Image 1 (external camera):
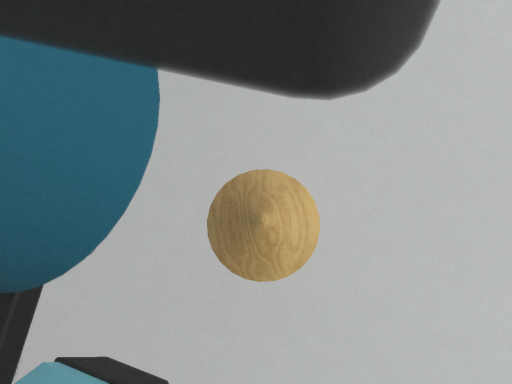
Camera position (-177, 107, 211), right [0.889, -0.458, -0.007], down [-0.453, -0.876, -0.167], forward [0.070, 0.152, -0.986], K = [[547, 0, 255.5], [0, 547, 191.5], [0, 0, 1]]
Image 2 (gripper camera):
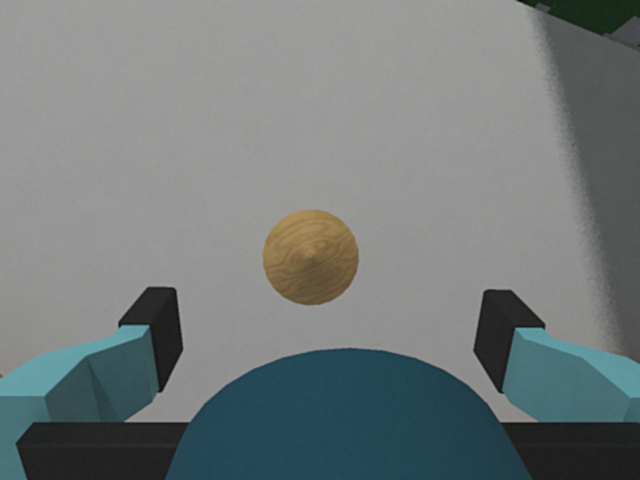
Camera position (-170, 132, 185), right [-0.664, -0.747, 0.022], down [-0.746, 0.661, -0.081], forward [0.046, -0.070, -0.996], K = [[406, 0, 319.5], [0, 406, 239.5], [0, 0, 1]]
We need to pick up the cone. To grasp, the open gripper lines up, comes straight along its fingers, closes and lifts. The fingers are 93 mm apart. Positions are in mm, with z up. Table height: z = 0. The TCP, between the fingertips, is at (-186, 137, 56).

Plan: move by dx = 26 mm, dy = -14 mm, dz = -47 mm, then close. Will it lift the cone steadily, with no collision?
No.

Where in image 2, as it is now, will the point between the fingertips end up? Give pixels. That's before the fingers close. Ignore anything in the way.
(308, 241)
